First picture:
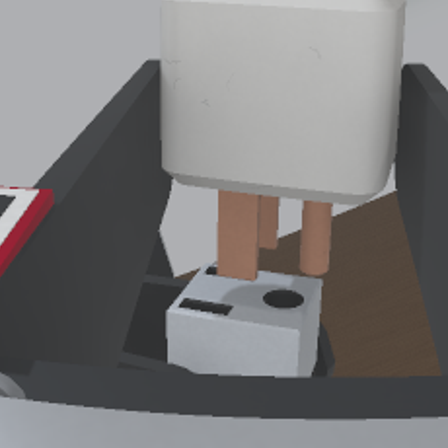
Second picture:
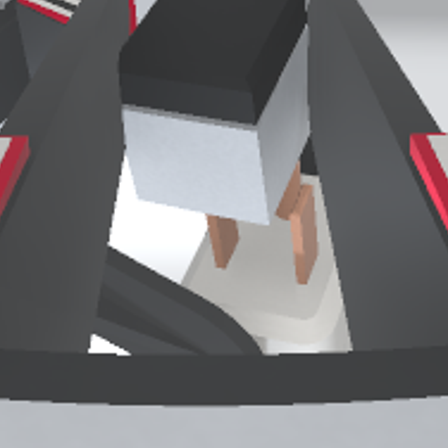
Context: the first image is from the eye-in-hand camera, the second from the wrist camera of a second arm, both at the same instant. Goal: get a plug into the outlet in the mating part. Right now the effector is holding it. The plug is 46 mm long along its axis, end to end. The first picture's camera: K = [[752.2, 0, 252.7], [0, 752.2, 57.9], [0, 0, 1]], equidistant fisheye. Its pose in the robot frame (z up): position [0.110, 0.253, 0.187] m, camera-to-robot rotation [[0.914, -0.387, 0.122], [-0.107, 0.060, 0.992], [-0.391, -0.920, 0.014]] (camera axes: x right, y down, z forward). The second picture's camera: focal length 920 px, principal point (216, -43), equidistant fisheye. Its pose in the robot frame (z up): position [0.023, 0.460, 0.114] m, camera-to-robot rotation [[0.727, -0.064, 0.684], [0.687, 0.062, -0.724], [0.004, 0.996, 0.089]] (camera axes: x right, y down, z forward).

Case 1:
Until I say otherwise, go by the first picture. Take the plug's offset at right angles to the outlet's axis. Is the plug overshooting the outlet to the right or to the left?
right

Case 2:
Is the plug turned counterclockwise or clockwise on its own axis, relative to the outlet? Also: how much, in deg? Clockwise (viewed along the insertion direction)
Clockwise, 1 degree

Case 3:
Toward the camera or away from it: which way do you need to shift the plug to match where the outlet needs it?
Toward
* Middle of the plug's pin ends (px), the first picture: (278, 266)
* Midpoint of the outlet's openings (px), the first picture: (248, 293)
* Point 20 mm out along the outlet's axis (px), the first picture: (251, 178)
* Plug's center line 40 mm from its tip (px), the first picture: (288, 22)
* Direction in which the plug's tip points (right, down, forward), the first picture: [-0.03, 0.98, 0.17]
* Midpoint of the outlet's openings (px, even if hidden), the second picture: (230, 161)
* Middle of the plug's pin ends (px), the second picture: (268, 165)
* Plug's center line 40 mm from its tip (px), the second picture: (288, 326)
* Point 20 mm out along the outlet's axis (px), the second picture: (244, 252)
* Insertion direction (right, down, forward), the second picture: [-0.12, -0.85, -0.51]
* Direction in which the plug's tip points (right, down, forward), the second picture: [-0.12, -0.85, -0.51]
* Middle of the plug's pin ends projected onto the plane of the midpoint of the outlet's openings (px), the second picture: (266, 146)
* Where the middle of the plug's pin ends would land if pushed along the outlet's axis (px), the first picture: (277, 286)
